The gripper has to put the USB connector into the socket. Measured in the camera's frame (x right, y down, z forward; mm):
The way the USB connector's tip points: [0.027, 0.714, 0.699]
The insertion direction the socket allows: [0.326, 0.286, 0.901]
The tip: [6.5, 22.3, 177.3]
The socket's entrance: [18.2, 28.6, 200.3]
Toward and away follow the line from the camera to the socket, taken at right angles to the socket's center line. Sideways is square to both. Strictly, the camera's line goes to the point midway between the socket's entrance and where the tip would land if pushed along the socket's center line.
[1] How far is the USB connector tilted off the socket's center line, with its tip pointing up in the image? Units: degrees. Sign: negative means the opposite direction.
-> -32

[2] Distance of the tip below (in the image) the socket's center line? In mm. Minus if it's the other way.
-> +3

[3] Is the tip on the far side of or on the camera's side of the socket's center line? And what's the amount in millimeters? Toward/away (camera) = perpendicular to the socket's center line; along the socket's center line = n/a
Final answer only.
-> Far side, 2 mm
